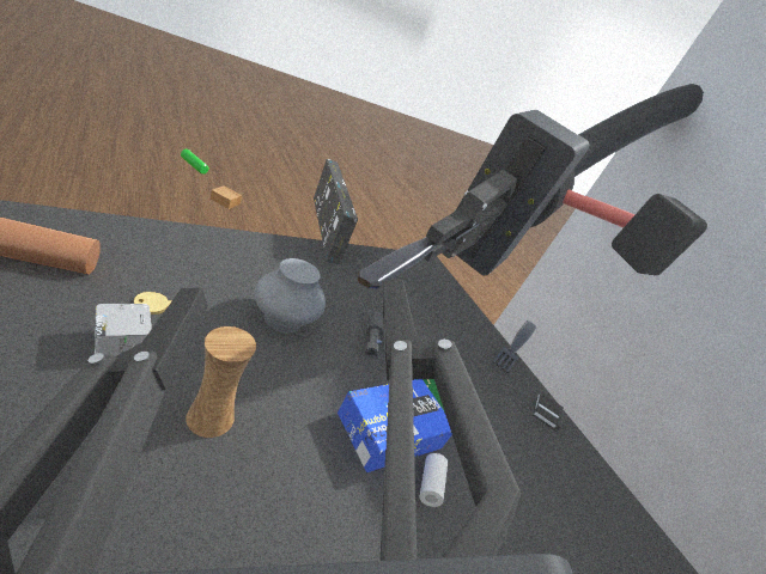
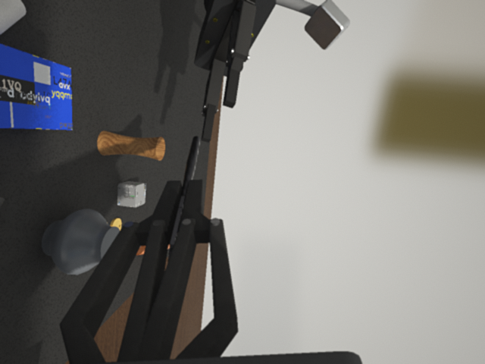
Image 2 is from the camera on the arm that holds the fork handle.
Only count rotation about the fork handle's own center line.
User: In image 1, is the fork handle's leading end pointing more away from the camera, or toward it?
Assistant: toward

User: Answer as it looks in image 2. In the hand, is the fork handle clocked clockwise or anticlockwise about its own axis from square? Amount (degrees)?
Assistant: clockwise, 15°

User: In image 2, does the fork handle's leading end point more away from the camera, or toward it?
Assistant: away
